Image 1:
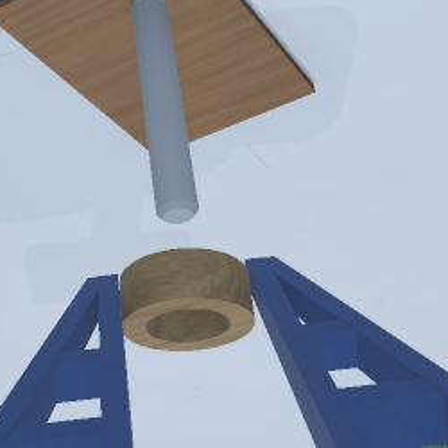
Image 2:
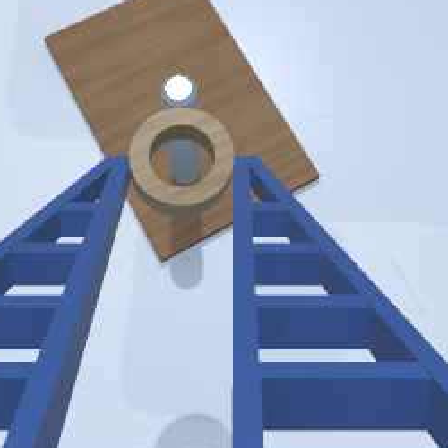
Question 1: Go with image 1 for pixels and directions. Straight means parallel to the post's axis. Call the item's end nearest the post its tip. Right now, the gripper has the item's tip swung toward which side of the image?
Right
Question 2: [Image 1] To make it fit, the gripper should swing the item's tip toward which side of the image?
Left
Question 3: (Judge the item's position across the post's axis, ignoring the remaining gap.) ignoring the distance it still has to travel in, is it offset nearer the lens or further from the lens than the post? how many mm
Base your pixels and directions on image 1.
nearer the lens, 31 mm
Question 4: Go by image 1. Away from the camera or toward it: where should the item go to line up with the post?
Away from it
